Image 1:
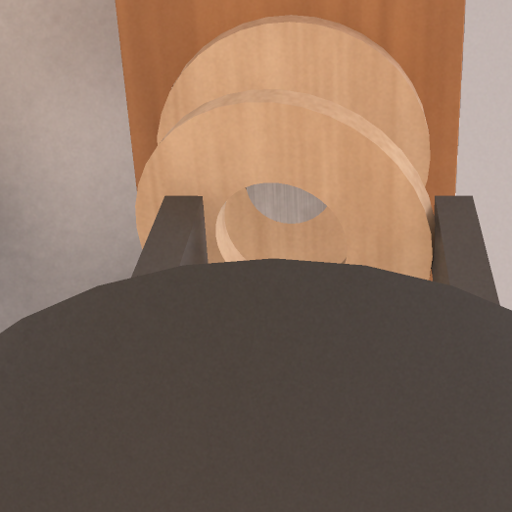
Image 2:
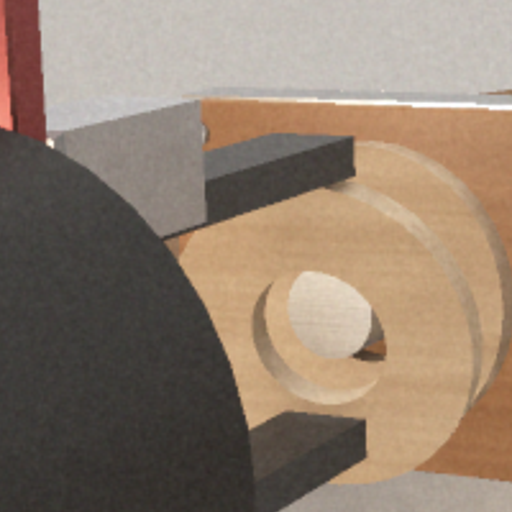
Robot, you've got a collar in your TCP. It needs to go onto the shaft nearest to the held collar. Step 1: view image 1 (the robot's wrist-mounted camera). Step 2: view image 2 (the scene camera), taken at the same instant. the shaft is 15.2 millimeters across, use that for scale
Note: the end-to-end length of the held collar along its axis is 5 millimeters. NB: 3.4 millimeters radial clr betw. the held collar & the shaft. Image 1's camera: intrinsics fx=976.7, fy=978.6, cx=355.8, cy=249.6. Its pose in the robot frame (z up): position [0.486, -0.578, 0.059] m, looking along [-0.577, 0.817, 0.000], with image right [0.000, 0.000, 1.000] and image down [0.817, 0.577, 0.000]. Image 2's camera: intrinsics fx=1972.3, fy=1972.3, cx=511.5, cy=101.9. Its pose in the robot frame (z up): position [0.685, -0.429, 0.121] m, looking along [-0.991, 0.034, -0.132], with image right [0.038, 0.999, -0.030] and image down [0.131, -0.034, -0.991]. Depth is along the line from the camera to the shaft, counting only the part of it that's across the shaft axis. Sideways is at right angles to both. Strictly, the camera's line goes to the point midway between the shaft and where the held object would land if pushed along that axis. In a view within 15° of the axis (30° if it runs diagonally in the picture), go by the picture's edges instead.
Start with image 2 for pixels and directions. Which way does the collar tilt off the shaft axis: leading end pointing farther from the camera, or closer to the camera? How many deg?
1° farther
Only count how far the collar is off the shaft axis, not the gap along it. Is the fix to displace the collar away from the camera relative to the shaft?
Yes
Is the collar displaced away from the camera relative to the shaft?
No
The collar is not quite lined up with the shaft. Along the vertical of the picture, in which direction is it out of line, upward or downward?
Downward
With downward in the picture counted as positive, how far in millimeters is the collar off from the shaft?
+2 mm
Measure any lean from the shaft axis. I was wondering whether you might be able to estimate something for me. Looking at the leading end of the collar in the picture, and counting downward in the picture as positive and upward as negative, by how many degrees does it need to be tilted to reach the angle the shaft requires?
+12°
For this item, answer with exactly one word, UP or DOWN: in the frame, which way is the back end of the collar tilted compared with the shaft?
DOWN
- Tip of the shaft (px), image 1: [290, 183]
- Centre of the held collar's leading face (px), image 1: [288, 225]
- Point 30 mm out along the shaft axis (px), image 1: [277, 268]
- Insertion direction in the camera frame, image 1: [0.00, -0.47, 0.88]
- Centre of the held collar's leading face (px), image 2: [330, 325]
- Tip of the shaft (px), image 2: [329, 312]
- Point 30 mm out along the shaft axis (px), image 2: [224, 359]
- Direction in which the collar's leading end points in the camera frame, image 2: [0.31, -0.32, 0.90]
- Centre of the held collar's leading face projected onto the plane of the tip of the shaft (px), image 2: [354, 314]
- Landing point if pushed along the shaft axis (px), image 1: [290, 207]
